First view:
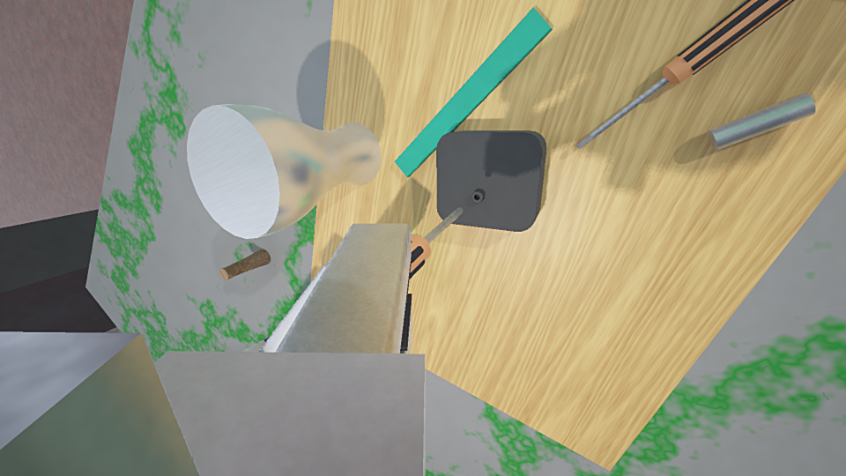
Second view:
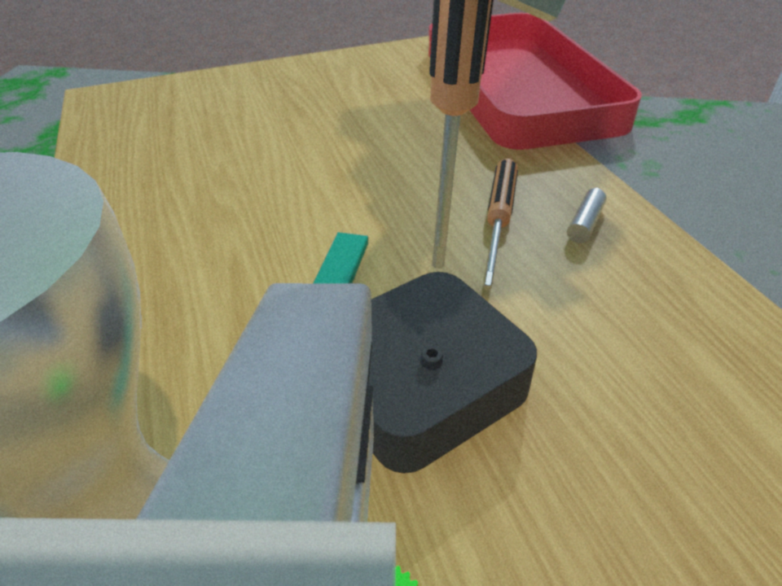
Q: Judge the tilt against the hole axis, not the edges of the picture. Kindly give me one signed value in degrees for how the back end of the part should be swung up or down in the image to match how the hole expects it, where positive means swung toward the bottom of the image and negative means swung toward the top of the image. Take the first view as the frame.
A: -3°

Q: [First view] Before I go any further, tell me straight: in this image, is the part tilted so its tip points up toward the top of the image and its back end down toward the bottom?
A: Yes

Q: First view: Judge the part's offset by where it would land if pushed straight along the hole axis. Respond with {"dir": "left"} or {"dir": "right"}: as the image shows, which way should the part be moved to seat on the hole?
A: {"dir": "left"}

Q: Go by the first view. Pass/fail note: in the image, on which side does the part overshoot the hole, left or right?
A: Right

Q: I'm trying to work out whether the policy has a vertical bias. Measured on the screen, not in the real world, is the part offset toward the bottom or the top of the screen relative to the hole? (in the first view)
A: Top
